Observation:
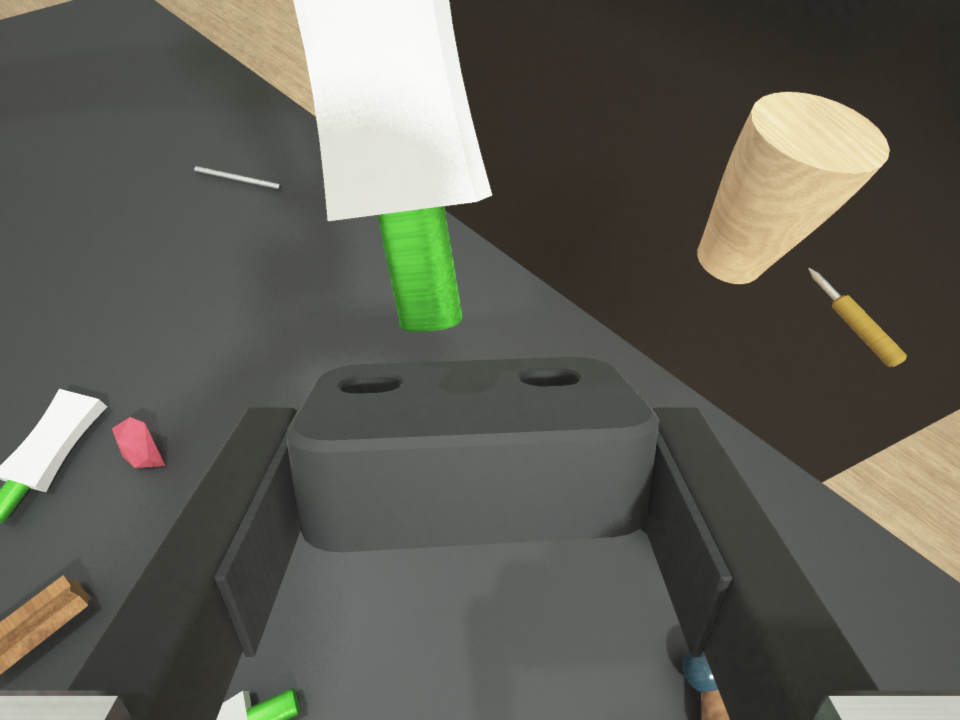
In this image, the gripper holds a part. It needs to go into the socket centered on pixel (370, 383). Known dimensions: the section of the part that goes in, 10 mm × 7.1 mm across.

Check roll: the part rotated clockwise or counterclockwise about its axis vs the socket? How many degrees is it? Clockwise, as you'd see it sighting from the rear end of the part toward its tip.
clockwise, 20 degrees
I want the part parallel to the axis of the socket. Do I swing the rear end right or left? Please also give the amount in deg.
right, 8 degrees
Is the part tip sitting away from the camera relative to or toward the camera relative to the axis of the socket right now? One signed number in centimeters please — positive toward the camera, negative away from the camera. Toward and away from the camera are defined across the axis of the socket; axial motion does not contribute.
1.41
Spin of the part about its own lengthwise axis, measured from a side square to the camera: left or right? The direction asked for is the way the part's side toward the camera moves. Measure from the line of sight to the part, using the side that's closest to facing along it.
left
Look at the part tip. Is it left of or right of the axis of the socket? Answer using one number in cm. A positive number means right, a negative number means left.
1.11
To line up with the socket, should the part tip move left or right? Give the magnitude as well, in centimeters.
left, 1.11 cm
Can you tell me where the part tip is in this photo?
[431, 324]
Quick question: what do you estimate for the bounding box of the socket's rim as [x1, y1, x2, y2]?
[340, 374, 400, 392]
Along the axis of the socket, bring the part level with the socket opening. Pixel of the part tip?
[435, 410]
